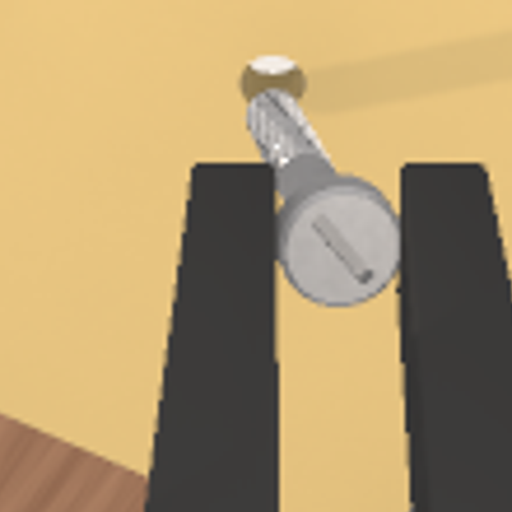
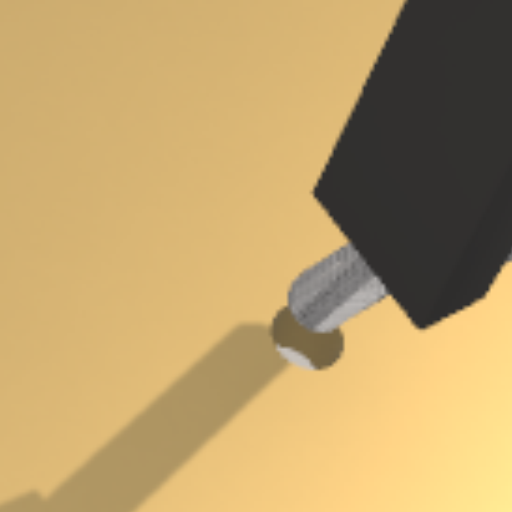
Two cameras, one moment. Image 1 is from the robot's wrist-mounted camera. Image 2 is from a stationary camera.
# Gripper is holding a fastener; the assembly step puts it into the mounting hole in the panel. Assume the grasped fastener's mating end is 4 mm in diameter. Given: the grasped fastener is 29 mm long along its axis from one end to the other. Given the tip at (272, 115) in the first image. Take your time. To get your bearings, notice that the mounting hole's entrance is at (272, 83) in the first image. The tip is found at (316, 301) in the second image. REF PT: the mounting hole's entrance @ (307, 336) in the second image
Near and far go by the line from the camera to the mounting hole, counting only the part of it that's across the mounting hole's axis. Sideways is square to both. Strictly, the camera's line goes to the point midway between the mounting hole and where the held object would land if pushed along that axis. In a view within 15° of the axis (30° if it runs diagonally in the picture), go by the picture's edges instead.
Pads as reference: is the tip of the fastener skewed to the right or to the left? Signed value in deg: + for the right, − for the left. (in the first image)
-8
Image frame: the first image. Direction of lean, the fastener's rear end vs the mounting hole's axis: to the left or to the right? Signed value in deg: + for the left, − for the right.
-8
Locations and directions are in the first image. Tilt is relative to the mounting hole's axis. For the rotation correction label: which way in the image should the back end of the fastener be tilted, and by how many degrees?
Left, 8°
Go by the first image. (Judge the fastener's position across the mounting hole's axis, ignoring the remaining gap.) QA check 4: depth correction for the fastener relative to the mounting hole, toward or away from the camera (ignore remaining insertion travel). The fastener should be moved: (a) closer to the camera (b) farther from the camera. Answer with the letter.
a
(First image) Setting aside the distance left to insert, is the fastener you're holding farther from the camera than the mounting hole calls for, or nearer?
Farther
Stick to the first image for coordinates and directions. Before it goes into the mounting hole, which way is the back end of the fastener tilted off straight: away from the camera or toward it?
The back end is tilted 18° toward the camera.
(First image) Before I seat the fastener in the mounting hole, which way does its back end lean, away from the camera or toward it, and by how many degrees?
Toward the camera, by 18 degrees.
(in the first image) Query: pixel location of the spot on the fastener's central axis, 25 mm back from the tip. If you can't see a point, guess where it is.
(332, 228)
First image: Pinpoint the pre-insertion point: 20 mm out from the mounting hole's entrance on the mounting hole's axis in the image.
(272, 254)
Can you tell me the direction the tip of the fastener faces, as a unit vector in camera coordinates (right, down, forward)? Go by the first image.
[-0.15, -0.23, 0.96]
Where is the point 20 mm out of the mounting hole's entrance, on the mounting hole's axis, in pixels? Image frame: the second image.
(410, 152)
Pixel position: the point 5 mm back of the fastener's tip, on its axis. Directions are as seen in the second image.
(346, 282)
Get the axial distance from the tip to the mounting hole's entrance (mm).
3.1 mm
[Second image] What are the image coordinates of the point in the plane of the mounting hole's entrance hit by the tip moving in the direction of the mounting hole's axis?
(301, 328)
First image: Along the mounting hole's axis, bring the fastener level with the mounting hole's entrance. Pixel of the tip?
(272, 91)
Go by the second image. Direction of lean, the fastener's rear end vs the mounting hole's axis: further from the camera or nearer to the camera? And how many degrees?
Nearer, 16°
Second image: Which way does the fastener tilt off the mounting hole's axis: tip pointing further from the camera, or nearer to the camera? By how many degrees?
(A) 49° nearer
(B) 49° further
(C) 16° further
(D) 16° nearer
C
